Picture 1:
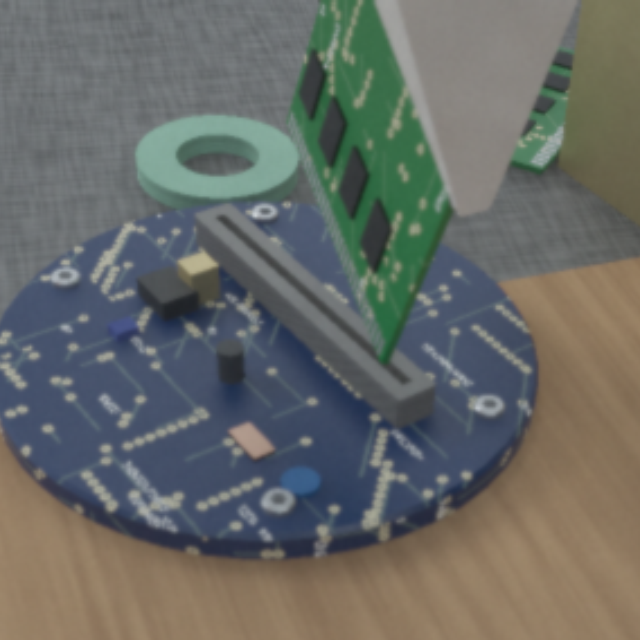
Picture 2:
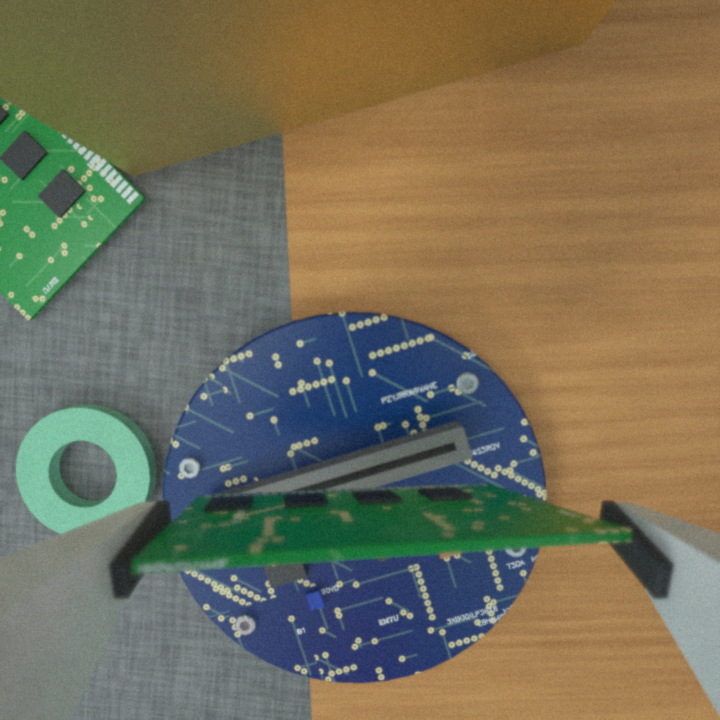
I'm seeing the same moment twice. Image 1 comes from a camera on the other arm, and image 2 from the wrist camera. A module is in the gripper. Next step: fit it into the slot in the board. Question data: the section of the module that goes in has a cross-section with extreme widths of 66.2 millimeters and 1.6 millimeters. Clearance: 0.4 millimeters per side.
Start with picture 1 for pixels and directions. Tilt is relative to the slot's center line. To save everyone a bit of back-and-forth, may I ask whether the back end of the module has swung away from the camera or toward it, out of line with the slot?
Toward
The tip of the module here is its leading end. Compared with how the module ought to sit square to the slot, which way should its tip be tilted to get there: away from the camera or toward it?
Toward it
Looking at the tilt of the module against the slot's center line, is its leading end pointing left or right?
left
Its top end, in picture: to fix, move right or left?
left
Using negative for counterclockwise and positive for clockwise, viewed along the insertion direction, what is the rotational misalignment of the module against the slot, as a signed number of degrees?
+17°
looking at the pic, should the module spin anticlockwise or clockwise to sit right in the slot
anticlockwise
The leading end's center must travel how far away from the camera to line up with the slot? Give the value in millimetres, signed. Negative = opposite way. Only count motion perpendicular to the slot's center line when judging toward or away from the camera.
4.0
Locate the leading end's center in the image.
[334, 236]
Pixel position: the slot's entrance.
[307, 294]
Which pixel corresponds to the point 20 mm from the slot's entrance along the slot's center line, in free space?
[307, 205]
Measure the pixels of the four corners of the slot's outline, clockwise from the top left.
[216, 218], [225, 215], [411, 379], [401, 383]
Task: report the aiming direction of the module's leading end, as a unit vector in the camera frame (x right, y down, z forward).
[-0.35, 0.59, 0.73]
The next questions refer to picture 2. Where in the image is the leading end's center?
[350, 492]
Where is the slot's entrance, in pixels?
[332, 482]
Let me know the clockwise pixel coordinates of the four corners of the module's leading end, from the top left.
[205, 494], [482, 483], [483, 490], [205, 502]
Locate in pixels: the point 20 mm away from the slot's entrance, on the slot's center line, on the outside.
[326, 514]
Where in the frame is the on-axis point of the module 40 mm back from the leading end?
[391, 535]
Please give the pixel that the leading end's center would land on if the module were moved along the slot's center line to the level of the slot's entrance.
[353, 469]
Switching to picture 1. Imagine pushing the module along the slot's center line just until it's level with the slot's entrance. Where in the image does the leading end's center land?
[333, 306]
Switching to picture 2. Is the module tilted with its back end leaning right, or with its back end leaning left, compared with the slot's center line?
right
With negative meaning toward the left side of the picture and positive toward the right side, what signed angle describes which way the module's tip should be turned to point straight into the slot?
+8°
